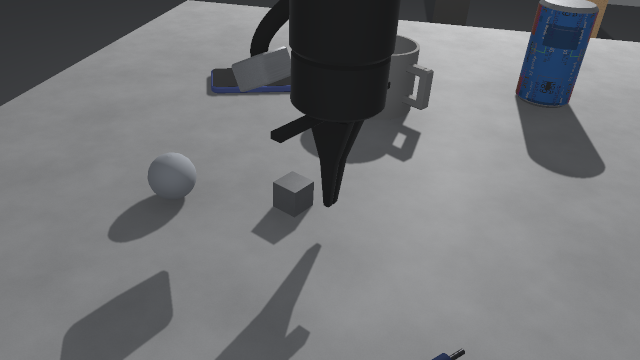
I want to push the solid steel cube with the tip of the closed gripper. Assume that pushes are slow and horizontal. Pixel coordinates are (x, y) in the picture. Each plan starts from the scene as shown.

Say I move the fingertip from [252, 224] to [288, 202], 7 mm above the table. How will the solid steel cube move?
It slides along with almost no turn.

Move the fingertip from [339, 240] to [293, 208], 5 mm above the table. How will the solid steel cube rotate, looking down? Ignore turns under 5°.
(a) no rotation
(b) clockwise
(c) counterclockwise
b

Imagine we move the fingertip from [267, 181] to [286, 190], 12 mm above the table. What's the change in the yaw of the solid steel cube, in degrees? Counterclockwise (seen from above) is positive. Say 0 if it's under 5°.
0

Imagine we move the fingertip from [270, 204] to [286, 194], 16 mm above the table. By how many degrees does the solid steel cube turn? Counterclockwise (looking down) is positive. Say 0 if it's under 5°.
0

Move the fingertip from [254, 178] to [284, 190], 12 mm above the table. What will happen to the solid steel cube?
It slides along with almost no turn.

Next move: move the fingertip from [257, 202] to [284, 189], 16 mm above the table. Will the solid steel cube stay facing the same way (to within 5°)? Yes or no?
No
